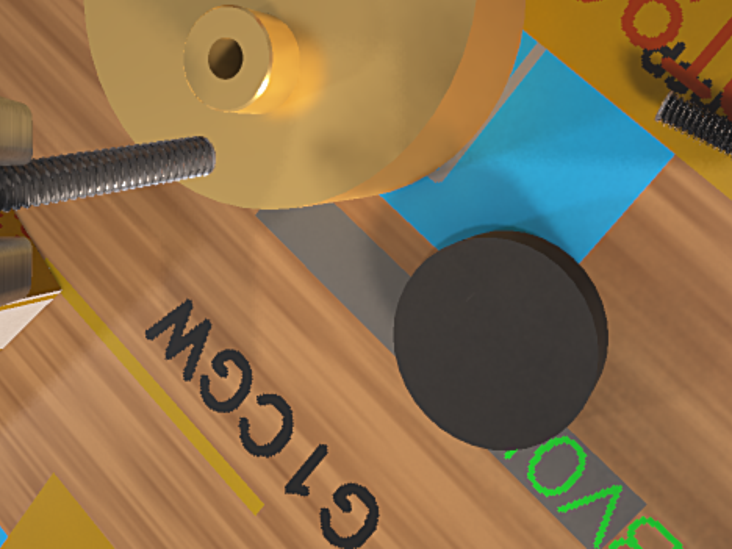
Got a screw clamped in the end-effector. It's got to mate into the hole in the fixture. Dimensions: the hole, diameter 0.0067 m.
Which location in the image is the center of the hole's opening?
(225, 58)
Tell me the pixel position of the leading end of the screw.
(205, 155)
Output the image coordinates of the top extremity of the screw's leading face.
(203, 135)
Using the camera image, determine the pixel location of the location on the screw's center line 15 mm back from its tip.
(105, 171)
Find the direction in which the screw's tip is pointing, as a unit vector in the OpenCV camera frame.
[0.61, -0.16, 0.78]
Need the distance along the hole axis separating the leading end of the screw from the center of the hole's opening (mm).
9.2 mm
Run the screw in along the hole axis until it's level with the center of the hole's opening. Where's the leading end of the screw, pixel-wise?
(243, 154)
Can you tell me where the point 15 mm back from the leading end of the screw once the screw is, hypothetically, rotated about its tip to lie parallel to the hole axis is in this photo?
(128, 157)
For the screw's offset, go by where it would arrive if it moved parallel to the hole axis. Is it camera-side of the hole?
Yes.
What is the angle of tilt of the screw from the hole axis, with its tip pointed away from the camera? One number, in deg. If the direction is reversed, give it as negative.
-17.5
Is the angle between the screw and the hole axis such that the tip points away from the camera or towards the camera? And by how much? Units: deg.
Towards, 17.5°
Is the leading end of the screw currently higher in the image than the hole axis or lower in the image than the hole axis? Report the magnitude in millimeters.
Lower, 14.9 mm
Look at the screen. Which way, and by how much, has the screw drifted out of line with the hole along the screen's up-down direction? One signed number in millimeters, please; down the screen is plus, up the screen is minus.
+14.9 mm
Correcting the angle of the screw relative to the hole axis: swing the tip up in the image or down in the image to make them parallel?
Down
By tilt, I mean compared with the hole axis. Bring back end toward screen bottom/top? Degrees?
Toward screen top, 8.5°
